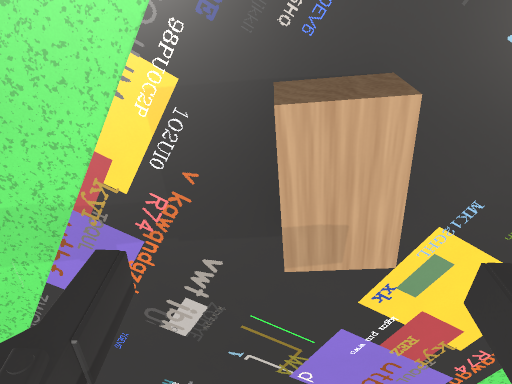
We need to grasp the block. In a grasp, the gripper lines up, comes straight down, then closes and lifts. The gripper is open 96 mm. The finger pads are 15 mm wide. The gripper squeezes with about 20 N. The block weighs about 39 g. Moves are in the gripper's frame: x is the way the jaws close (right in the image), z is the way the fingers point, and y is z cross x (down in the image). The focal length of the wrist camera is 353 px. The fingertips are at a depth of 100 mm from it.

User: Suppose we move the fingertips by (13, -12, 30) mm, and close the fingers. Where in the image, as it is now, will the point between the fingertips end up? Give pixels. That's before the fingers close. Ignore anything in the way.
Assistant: (333, 187)

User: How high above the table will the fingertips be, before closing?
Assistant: 19 mm

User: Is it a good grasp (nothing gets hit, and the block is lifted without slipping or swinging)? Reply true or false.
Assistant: true

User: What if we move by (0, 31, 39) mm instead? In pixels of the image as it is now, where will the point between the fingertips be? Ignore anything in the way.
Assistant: (287, 265)

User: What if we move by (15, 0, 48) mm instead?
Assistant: (329, 191)

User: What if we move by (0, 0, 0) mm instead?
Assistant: (297, 277)
